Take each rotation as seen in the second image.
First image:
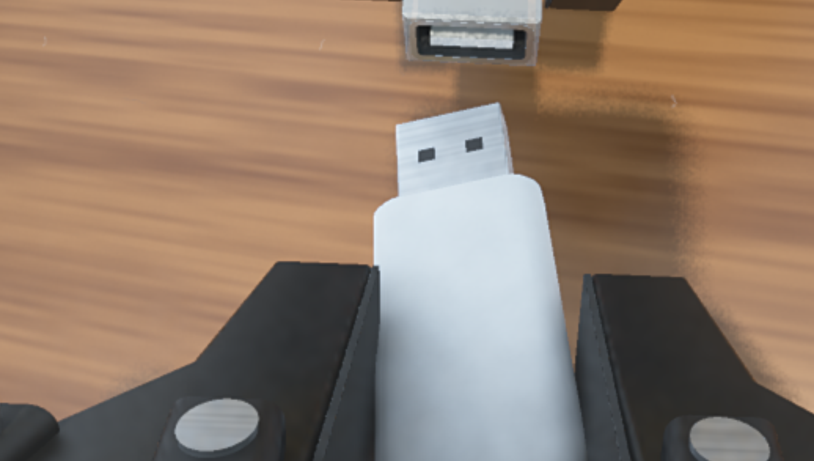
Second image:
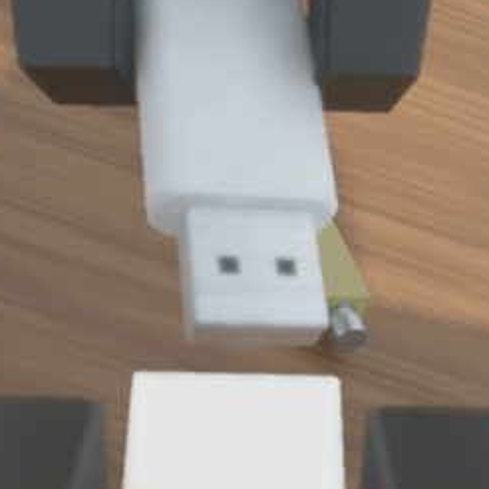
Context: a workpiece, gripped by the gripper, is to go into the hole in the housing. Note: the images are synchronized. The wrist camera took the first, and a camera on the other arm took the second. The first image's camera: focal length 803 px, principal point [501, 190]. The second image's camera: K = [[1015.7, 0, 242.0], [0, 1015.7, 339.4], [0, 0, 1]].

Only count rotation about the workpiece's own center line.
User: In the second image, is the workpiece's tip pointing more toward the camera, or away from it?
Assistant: Toward

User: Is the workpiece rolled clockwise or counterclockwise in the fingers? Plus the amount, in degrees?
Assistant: 13.8° clockwise

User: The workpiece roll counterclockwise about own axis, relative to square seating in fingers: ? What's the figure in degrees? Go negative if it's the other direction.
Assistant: -13.8
